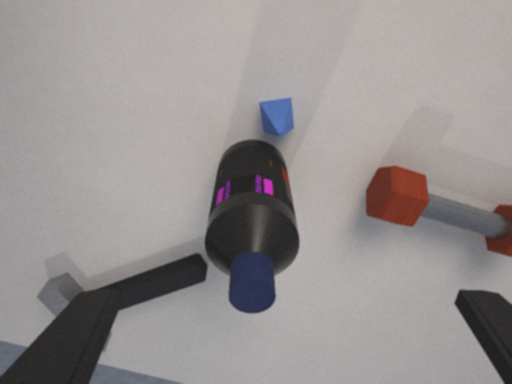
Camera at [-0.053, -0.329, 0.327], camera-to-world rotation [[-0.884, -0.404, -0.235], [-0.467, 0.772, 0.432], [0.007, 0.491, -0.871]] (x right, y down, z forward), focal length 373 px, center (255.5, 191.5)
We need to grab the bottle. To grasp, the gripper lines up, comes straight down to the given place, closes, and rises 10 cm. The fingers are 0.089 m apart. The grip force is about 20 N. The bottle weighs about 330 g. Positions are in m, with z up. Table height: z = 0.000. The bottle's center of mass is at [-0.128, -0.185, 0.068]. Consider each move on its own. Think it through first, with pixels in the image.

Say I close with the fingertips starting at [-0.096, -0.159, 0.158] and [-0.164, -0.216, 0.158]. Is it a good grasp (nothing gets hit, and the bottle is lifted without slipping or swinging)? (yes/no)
Open fingertips: [186, 297] and [329, 273]
Their height above the table: 0.158 m
Way in: clear.
The fingers overlap it by 0.008 m from their tips.
Width at the pads: 0.027 m
Once gripped, the pads press on it head-on.
Weight: about 330 g
Center of mass: [252, 208], 0.001 m horizontally from the middle of where it's gripped
The pads can hold that.
Answer: yes

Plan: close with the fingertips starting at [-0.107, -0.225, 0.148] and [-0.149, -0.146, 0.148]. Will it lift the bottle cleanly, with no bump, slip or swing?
Open fingertips: [252, 216] and [253, 324]
Their height above the table: 0.148 m
Way in: clear.
The fingers overlap it by 0.018 m from their tips.
Width at the pads: 0.027 m
Once gripped, the pads press on it head-on.
Weight: about 330 g
Center of mass: [252, 208], 0.001 m horizontally from the middle of where it's gripped
The pads can hold that.
Answer: Yes.

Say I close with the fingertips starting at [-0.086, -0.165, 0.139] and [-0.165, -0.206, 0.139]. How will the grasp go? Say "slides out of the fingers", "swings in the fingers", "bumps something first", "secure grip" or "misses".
Open fingertips: [180, 264] and [318, 264]
Their height above the table: 0.139 m
Way in: clear.
The fingers overlap it by 0.027 m from their tips.
Width at the pads: 0.027 m
Once gripped, the pads press on it head-on.
Weight: about 330 g
Center of mass: [252, 208], 0.002 m horizontally from the middle of where it's gripped
The pads can hold that.
Answer: secure grip

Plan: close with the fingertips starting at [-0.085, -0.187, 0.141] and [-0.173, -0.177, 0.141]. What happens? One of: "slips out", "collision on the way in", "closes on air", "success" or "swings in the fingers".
Open fingertips: [191, 241] and [304, 300]
Their height above the table: 0.141 m
Way in: clear.
The fingers overlap it by 0.024 m from their tips.
Width at the pads: 0.027 m
Once gripped, the pads press on it about 5° from head-on.
Weight: about 330 g
Center of mass: [252, 208], 0.004 m horizontally from the middle of where it's gripped
The pads can hold that.
Answer: success

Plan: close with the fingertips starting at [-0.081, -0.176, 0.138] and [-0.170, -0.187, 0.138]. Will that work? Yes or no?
Open fingertips: [180, 249] and [307, 285]
Their height above the table: 0.138 m
Way in: clear.
The fingers overlap it by 0.028 m from their tips.
Width at the pads: 0.029 m
Once gripped, the pads press on it about 20° from head-on.
Weight: about 330 g
Center of mass: [252, 208], 0.004 m horizontally from the middle of where it's gripped
The pads can hold that.
Answer: Yes
